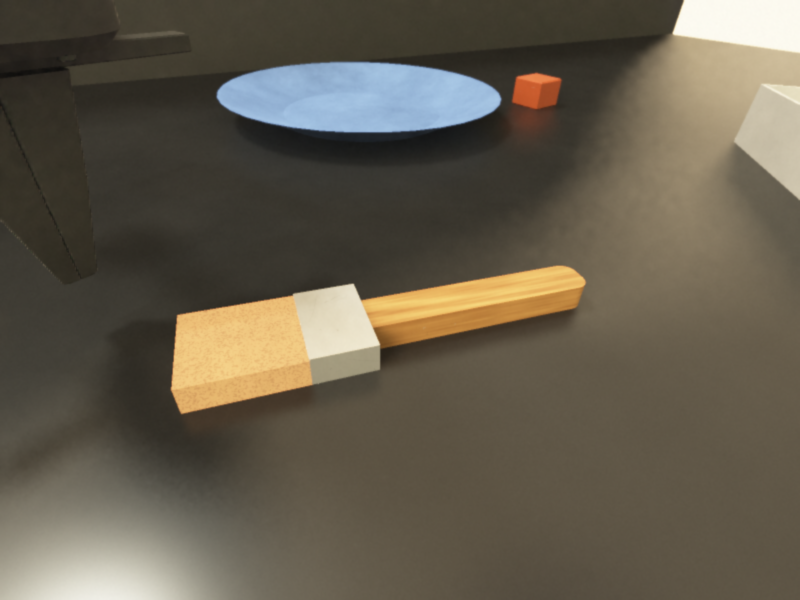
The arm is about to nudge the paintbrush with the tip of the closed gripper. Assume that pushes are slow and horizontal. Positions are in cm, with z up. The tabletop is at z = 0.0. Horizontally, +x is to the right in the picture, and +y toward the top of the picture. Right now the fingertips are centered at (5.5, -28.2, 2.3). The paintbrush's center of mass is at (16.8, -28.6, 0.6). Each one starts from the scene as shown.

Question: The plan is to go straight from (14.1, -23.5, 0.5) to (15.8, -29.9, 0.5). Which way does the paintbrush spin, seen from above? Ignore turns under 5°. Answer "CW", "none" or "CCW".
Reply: CCW

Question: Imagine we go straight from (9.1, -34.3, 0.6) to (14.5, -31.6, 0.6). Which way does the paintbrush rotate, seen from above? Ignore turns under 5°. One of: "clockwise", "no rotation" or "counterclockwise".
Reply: no rotation

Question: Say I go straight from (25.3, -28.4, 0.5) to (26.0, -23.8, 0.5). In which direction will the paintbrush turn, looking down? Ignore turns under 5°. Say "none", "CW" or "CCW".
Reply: CCW
